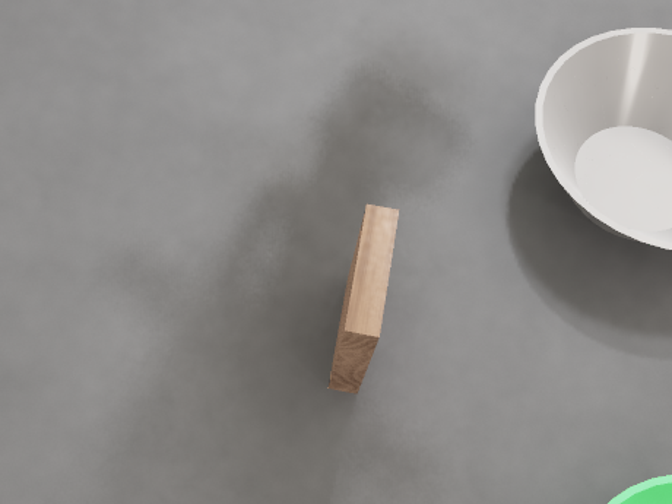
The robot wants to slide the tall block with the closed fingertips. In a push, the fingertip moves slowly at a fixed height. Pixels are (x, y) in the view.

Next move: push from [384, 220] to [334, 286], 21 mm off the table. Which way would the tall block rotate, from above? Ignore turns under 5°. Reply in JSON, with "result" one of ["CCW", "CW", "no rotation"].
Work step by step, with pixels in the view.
In the view, it goes mostly down.
The center of mass is at [361, 304]. Projected to the push's height, it's at [357, 316].
The push's line passes left of the center of mass.
Pushing down, left of the center of mass, turns it counterclockwise.
Answer: {"result": "CCW"}
